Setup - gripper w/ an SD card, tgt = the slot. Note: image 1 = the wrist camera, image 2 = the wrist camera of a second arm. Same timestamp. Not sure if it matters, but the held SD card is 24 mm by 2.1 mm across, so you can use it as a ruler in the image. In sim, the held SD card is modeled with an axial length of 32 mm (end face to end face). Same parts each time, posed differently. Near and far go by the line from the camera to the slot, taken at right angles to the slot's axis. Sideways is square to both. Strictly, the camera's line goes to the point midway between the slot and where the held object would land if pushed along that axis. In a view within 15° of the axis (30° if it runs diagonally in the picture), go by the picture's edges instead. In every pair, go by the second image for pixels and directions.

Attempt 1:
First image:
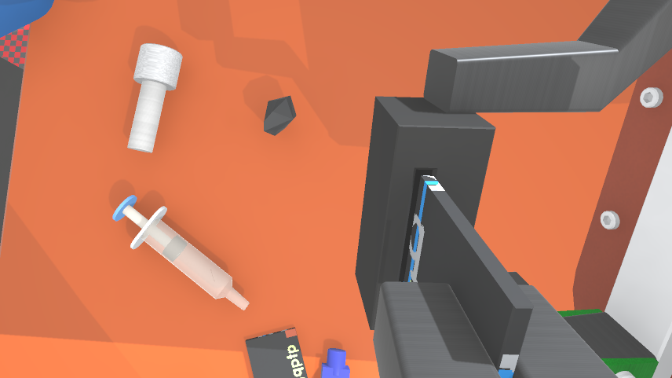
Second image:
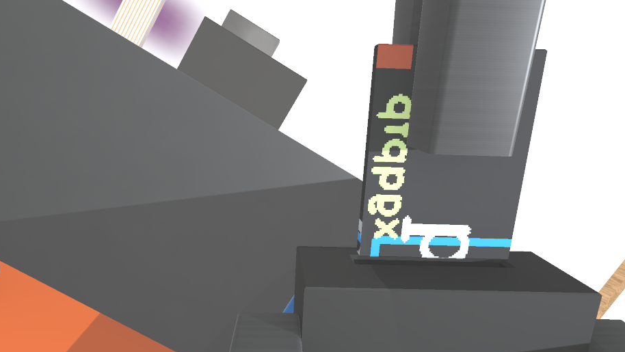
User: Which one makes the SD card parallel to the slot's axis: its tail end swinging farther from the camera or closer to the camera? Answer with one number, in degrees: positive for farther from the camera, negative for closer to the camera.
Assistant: 0.0
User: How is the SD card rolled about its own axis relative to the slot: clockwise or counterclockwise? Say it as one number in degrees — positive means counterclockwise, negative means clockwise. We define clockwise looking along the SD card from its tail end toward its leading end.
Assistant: 0.0
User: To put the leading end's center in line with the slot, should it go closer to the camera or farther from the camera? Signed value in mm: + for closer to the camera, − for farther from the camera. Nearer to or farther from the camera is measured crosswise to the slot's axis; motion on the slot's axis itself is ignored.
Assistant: 0
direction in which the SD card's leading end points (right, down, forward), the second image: [-0.03, 0.97, 0.25]

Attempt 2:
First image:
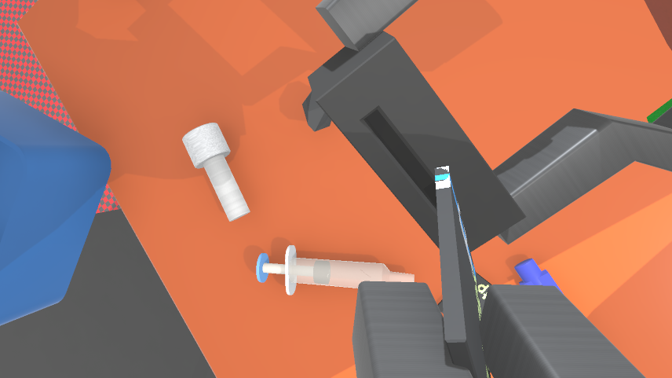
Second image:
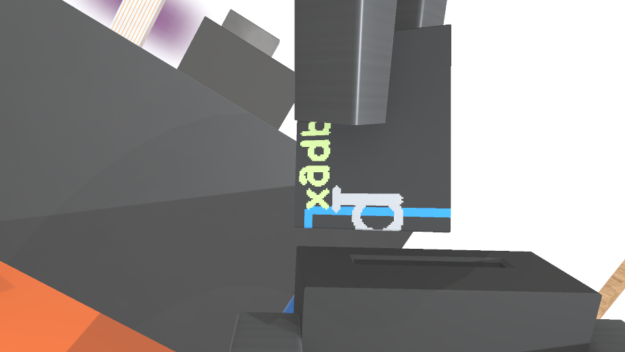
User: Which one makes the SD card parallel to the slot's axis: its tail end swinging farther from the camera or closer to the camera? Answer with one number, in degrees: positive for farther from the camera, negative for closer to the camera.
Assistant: -17.7
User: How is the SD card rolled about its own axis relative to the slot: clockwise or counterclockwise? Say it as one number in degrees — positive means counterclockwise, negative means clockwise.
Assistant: -19.3
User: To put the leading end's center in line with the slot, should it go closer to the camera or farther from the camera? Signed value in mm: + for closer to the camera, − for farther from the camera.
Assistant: -4
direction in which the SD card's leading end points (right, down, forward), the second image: [-0.03, 1.00, -0.07]

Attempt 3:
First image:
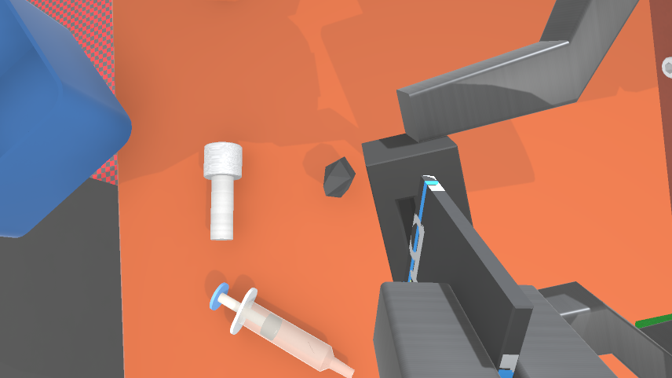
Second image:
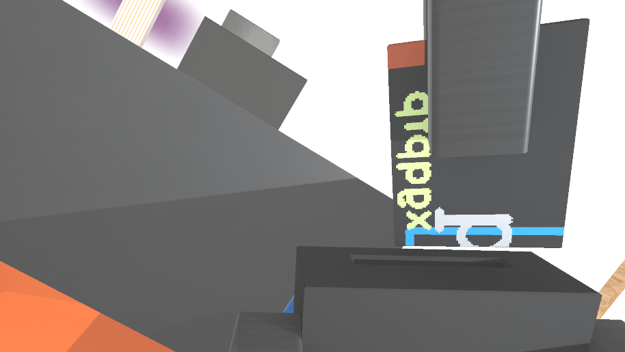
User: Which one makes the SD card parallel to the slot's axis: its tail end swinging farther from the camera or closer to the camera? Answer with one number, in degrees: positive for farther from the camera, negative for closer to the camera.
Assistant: 9.5
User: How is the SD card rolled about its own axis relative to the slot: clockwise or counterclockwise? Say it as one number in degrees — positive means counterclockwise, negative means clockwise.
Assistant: -17.6
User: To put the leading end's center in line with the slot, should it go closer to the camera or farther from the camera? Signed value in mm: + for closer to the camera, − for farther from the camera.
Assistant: 3
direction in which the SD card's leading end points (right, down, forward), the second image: [0.14, 0.93, 0.35]

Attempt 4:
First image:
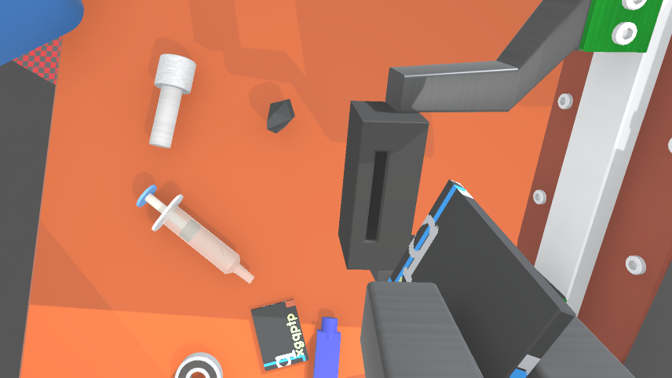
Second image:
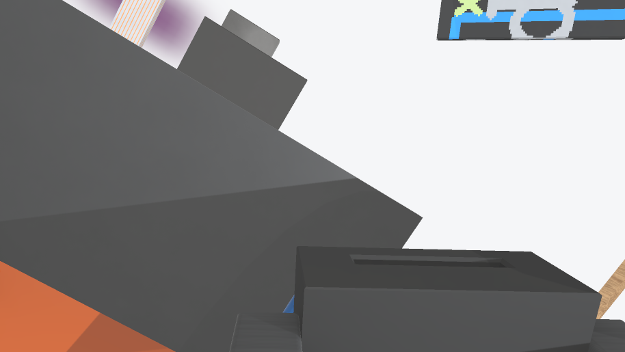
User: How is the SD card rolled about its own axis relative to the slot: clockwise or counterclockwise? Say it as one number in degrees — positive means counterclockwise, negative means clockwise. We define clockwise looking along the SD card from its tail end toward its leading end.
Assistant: -20.8
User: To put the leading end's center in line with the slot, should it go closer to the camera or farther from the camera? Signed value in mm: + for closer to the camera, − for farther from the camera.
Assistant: 5
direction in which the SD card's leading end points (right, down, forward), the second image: [-0.04, 0.97, 0.25]

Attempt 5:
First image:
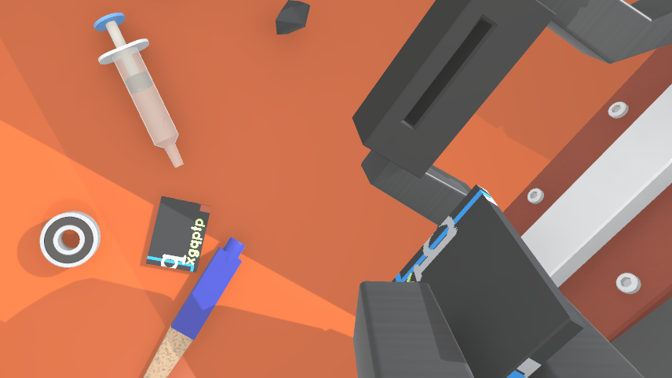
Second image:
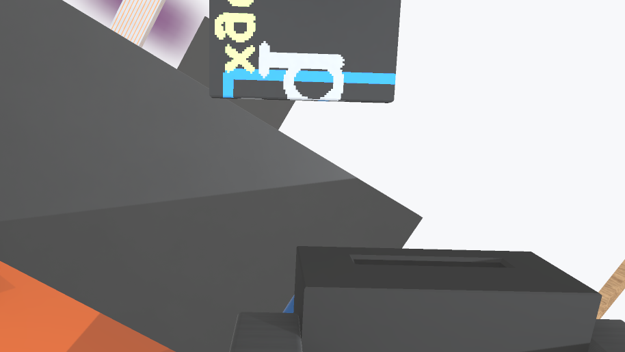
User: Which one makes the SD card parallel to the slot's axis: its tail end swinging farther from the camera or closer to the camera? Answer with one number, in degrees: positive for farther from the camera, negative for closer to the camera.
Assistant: -5.1
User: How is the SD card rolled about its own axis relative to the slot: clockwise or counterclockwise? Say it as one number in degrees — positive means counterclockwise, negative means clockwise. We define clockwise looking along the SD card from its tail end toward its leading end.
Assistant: 0.8
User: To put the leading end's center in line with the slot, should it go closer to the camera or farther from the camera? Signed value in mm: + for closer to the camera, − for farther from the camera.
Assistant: -12
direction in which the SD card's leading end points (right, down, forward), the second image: [-0.03, 0.99, 0.16]

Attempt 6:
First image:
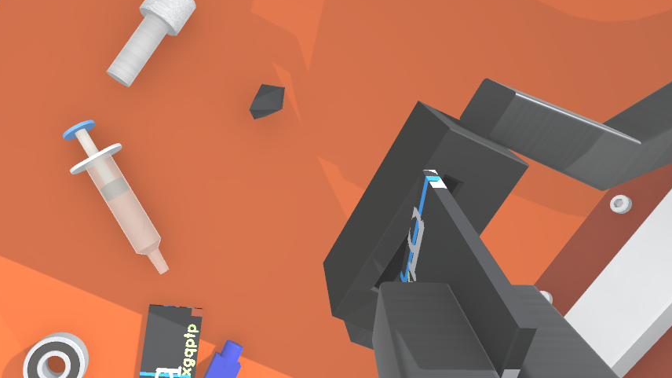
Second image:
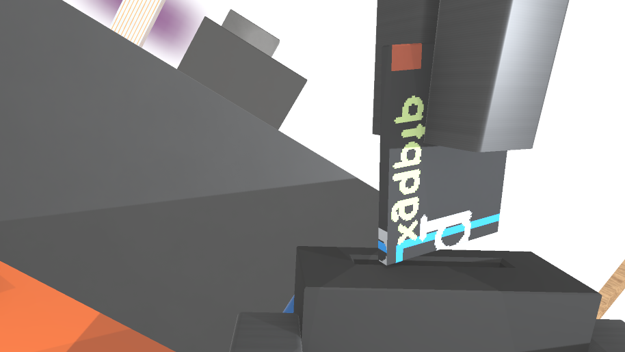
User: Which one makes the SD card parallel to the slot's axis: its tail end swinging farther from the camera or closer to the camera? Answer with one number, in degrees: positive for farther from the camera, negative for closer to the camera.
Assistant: 5.9
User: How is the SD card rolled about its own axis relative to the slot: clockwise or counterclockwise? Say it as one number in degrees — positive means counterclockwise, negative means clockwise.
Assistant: 23.1
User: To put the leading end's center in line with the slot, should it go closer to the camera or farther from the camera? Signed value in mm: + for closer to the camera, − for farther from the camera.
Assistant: 3
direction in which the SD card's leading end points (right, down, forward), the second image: [0.06, 0.95, 0.32]
